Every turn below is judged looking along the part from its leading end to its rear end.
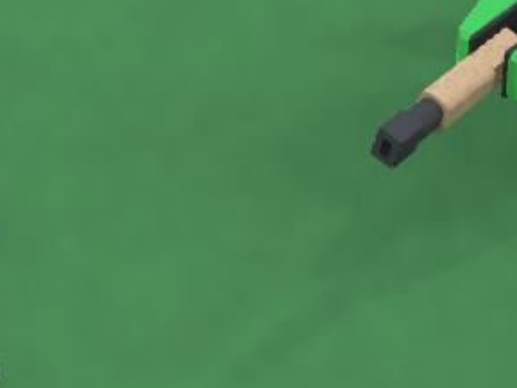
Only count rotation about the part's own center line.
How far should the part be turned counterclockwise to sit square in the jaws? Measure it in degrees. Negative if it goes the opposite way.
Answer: +15
